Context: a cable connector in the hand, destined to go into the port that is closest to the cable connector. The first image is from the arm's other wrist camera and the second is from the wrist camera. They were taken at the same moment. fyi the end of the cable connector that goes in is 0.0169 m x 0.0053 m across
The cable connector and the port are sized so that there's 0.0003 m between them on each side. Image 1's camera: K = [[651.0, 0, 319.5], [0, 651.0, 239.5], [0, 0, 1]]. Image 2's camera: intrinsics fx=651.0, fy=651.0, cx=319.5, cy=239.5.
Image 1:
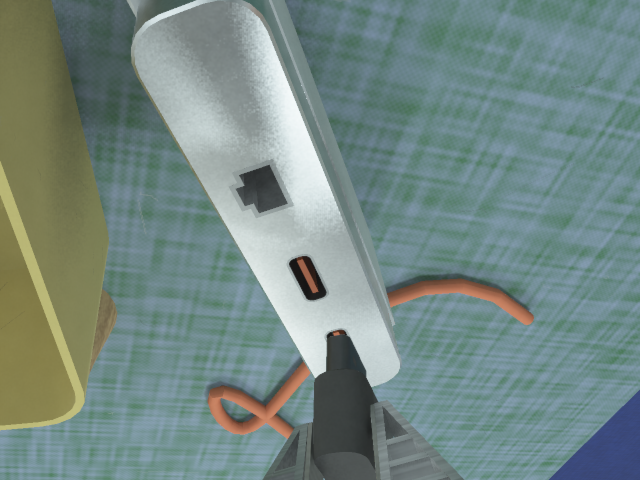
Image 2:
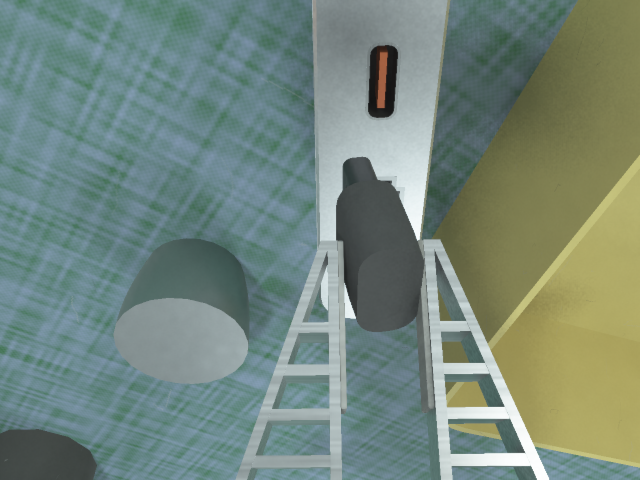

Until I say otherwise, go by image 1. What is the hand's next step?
Swing the cable connector's rear end 9° right and 3° toward the camera, pivoting on its leading end. Shift the cable connector 6 mm left and 7 mm away from the camera. Then slide it straight in.

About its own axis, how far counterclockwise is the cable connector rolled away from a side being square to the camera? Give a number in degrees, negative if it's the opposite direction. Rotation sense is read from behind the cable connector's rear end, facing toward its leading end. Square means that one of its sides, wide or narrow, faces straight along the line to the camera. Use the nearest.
+15
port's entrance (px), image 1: [308, 278]
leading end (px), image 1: [347, 355]
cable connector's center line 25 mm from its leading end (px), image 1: [348, 465]
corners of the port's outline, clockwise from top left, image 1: [286, 260], [308, 253], [328, 295], [308, 302]
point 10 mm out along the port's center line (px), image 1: [313, 307]
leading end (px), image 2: [355, 193]
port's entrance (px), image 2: [382, 82]
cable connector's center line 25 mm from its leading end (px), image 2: [387, 285]
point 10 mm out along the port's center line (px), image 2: [386, 106]
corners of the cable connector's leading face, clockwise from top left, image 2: [342, 157], [370, 154], [367, 226], [341, 229]
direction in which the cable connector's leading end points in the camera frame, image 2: [-0.16, -0.64, 0.75]
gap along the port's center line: 32 mm
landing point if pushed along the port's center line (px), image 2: [349, 107]
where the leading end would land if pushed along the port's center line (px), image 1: [327, 255]
